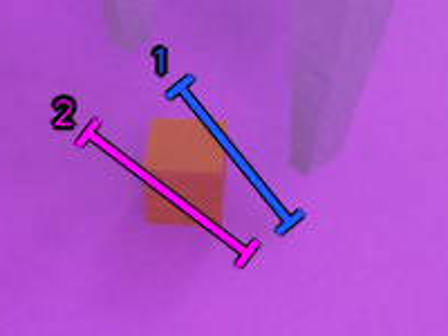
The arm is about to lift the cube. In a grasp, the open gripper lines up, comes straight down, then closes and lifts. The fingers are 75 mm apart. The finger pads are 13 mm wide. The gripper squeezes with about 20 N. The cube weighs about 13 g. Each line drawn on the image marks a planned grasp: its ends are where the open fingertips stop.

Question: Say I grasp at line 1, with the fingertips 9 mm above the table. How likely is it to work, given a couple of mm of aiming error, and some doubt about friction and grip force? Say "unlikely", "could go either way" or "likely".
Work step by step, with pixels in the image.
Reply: Open fingertips: (179, 86) and (289, 222)
Way in: clear.
The fingers overlap it by 15 mm from their tips.
They only catch its edge, so the first finger pushes it aside.
Answer: unlikely
